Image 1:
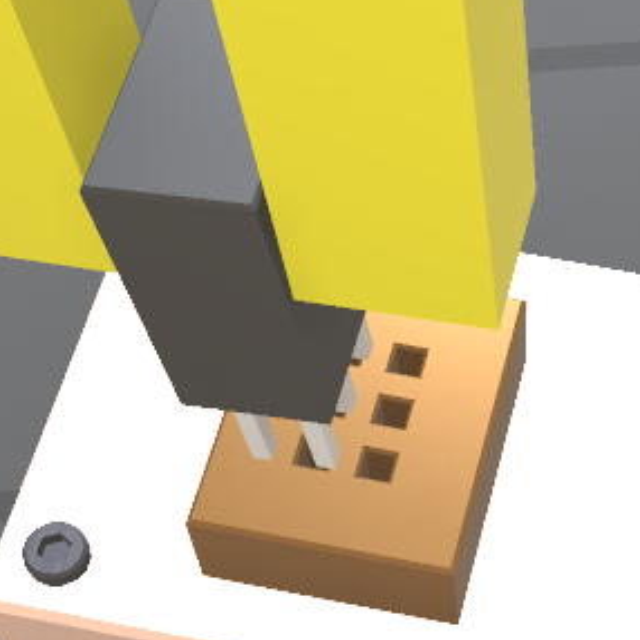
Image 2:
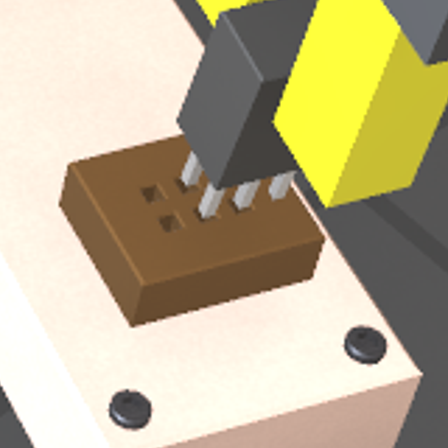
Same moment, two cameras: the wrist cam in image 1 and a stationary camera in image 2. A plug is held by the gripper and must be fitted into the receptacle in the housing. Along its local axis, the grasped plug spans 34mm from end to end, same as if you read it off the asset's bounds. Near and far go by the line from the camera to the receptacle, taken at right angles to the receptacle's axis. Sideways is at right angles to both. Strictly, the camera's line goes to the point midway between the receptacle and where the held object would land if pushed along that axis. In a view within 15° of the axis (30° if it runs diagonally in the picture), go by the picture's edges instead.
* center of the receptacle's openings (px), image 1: [361, 406]
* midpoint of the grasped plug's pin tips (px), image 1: [314, 400]
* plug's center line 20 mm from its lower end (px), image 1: [255, 238]
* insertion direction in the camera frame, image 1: [-0.03, 0.45, 0.89]
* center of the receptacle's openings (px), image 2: [196, 197]
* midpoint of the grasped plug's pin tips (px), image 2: [232, 187]
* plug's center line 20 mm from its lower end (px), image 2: [271, 97]
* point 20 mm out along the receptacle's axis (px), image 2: [225, 97]
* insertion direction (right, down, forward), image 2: [-0.02, 0.71, 0.70]
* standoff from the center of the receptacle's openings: 0.0044 m
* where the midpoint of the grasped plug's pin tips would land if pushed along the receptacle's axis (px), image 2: [226, 208]
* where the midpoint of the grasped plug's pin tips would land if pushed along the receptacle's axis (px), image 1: [319, 429]
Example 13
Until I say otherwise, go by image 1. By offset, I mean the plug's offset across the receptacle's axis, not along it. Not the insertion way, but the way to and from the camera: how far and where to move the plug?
1.6 mm farther from the camera
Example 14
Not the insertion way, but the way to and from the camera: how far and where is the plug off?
1.6 mm too close to the camera
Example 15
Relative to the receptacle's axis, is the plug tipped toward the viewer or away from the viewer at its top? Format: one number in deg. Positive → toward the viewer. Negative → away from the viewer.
-2
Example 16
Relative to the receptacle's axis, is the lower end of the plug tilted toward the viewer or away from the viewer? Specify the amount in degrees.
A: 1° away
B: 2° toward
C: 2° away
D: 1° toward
B
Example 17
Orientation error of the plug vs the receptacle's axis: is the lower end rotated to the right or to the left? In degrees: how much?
6° right
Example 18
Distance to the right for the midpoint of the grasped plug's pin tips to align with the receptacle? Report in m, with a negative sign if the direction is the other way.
0.0036
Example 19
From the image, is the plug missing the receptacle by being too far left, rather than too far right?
Yes
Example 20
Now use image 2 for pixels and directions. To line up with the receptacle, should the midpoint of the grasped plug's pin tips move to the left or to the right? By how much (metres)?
0.0040 m left
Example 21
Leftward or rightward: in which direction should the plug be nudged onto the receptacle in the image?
Leftward
